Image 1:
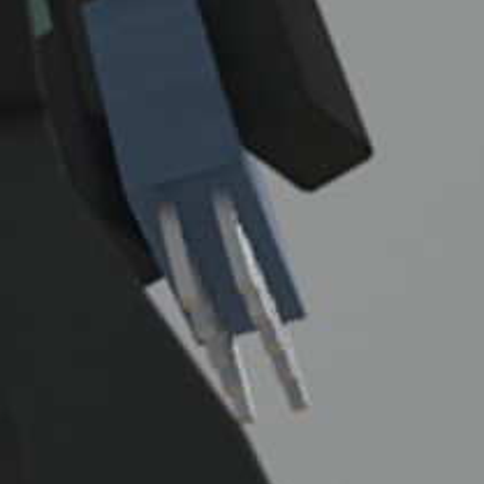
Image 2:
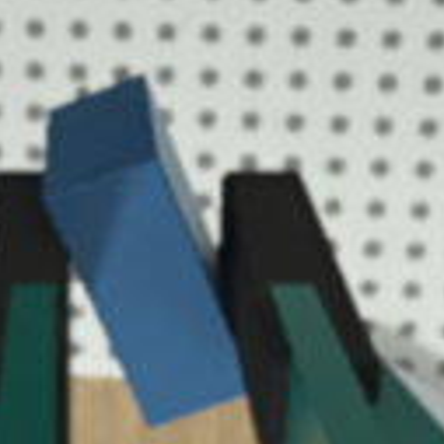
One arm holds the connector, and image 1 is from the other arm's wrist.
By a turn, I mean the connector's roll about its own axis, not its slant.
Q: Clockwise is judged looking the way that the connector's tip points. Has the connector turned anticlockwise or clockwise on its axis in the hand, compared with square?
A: Anticlockwise

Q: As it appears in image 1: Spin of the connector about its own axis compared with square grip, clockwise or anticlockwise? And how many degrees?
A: Clockwise, 22°

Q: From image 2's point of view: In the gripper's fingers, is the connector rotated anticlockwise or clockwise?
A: Anticlockwise

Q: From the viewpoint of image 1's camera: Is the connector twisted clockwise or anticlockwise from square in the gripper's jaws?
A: Clockwise
